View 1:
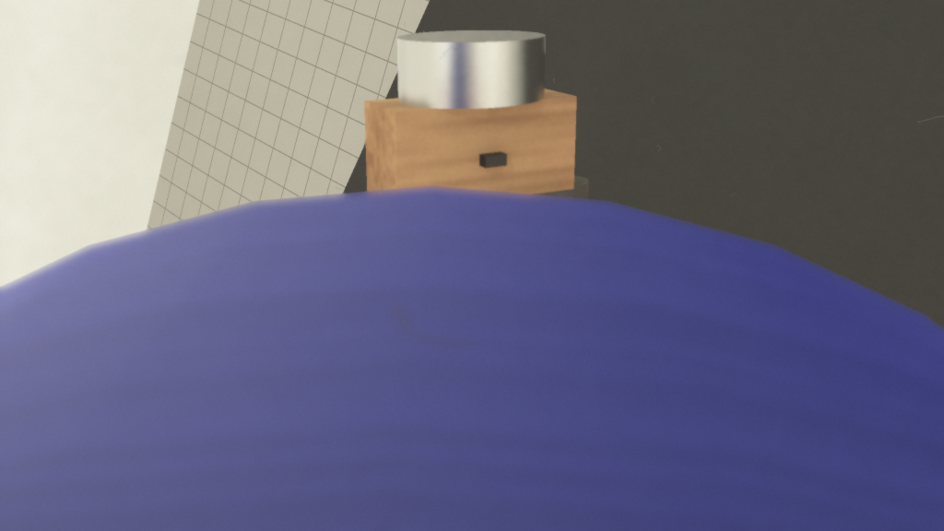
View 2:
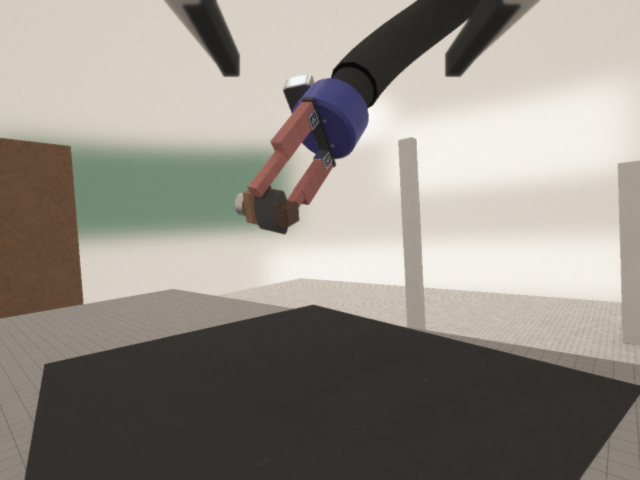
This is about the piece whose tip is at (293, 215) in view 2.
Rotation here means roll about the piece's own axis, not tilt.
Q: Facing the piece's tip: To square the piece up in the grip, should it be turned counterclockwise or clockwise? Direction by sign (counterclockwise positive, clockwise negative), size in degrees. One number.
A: +28

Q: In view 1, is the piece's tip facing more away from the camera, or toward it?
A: Away

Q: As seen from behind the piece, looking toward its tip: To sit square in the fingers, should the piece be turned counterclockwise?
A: No
